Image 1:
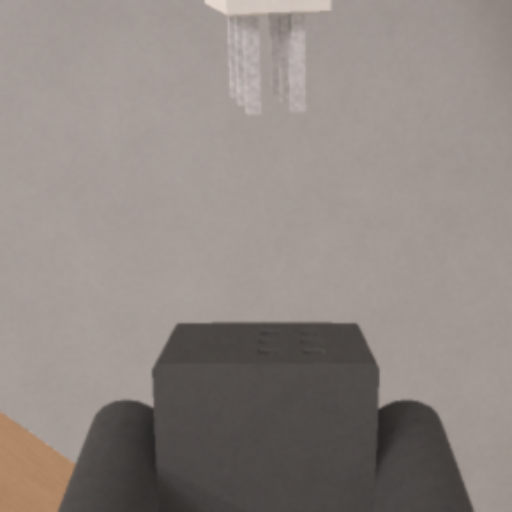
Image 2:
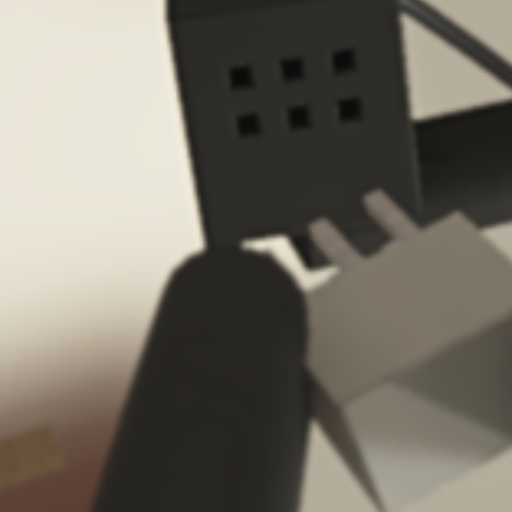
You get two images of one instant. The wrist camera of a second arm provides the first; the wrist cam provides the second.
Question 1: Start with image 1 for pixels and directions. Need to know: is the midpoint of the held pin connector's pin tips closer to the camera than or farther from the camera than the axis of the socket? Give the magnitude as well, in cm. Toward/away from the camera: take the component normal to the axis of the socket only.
0.00 cm

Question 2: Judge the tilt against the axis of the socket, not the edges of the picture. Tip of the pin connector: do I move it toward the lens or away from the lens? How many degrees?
Toward the lens, 15°

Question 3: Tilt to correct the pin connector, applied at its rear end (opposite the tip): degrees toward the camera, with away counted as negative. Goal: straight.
-15°

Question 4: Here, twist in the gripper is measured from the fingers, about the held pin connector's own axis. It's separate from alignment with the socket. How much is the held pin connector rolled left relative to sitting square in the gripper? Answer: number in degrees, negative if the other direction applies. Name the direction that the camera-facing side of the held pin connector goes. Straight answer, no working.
-18

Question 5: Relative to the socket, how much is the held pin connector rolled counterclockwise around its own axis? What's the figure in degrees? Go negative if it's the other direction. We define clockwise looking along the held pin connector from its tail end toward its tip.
12

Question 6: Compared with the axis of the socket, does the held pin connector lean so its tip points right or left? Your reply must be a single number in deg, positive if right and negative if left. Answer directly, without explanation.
1
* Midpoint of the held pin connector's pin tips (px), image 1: (266, 103)
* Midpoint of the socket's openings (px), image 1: (290, 340)
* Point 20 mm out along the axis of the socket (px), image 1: (291, 177)
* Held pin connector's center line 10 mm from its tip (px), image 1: (264, 20)
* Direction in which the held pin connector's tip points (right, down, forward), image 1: [0.02, 0.83, 0.56]
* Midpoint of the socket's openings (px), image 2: (294, 93)
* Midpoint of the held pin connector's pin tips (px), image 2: (328, 254)
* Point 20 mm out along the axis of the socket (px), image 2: (314, 177)
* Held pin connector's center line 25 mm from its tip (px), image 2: (461, 405)
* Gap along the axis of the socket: 2.90 cm
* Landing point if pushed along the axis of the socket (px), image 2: (297, 121)
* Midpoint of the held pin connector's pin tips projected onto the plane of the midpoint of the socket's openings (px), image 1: (266, 340)

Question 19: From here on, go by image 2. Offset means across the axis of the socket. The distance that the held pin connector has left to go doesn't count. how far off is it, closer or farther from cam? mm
farther, 2.9 mm
